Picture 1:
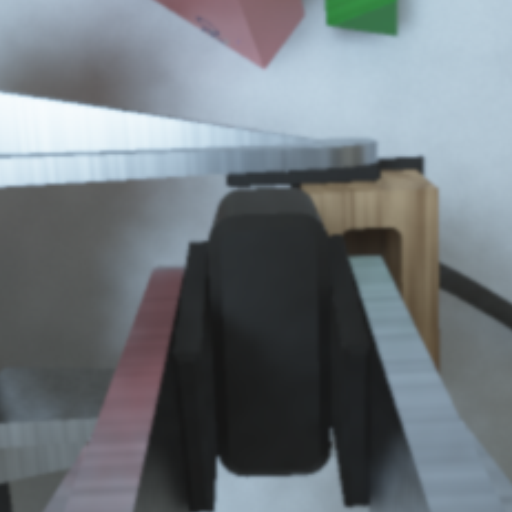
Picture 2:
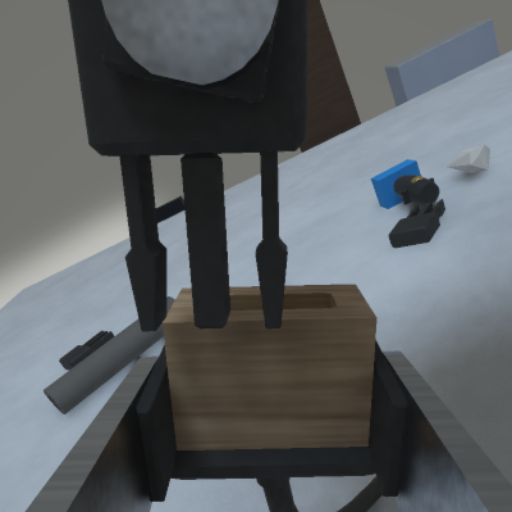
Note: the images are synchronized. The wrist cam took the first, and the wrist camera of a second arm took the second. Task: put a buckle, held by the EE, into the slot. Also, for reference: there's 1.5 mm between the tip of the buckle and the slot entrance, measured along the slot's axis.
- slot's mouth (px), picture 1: (372, 303)
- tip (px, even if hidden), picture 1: (266, 257)
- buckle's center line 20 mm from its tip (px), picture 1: (269, 302)
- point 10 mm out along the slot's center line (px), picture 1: (381, 328)
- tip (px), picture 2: (213, 321)
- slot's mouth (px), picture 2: (269, 301)
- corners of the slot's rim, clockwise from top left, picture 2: (206, 295), (331, 292), (338, 307), (200, 311)
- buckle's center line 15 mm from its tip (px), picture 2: (204, 183)
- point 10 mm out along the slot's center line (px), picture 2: (267, 227)
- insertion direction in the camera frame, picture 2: [0.02, 0.92, 0.39]
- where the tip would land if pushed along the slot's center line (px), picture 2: (214, 334)
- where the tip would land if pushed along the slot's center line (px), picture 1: (267, 254)
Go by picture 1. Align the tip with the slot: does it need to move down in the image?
yes
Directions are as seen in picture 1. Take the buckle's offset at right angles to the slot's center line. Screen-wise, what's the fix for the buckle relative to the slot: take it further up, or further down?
Take it further down on the screen.
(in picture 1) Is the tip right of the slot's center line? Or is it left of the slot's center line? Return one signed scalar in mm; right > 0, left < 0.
-12.4
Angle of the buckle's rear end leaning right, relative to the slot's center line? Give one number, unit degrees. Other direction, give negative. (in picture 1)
2
